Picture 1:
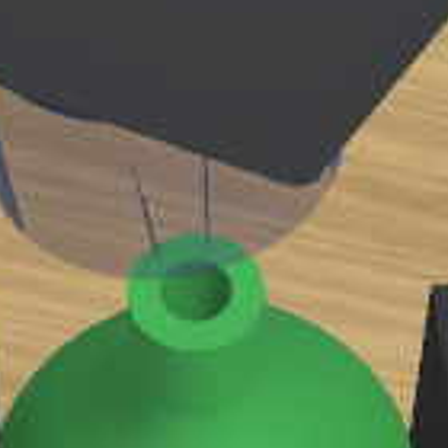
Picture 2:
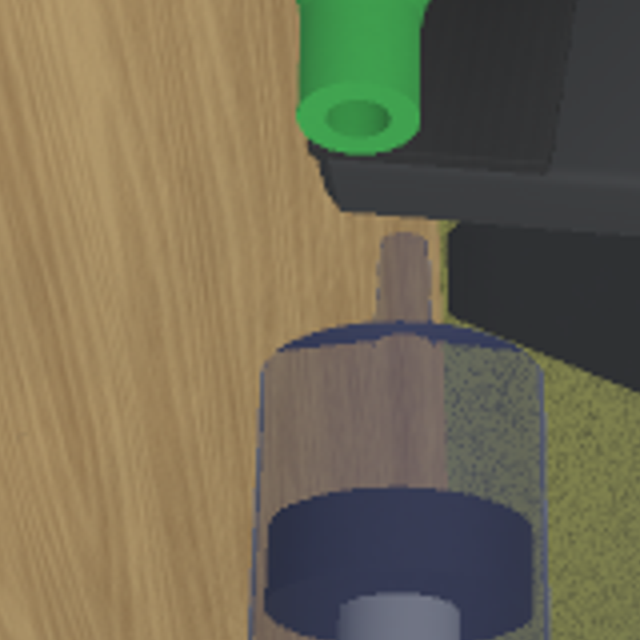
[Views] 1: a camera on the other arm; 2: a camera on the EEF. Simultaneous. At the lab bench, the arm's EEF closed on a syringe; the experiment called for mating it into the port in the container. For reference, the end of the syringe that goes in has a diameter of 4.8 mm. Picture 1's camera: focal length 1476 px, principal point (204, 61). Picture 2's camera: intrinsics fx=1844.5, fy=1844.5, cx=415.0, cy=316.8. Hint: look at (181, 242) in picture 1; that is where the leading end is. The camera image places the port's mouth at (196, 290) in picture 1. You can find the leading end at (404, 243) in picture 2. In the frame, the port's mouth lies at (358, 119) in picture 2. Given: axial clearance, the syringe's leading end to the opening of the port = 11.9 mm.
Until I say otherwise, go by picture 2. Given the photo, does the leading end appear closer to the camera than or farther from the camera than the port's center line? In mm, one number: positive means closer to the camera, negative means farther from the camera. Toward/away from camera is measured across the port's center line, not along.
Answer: -0.2

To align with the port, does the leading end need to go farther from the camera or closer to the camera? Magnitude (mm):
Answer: 0.2 mm closer

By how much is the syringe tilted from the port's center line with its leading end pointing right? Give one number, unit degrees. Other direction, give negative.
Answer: 0

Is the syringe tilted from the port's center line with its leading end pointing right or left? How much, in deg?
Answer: 0°

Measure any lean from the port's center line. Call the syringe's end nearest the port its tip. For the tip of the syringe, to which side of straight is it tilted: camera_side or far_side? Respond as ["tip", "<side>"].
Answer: ["tip", "camera_side"]

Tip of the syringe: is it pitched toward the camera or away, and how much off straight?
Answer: Toward, 3°

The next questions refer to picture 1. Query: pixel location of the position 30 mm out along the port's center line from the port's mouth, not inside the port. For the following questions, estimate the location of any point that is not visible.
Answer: (186, 14)

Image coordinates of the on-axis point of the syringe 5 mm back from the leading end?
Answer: (174, 198)

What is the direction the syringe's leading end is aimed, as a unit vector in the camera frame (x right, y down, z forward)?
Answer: [0.07, 0.67, 0.74]

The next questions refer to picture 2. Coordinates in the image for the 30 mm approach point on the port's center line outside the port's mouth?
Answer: (349, 446)

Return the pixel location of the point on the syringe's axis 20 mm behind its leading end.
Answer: (401, 477)

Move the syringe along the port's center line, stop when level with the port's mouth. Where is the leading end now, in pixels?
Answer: (405, 121)

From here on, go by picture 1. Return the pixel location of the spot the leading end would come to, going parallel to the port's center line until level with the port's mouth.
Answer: (185, 335)

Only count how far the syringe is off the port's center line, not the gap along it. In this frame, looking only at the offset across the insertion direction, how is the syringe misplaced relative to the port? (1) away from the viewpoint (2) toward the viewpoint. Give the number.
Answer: 2
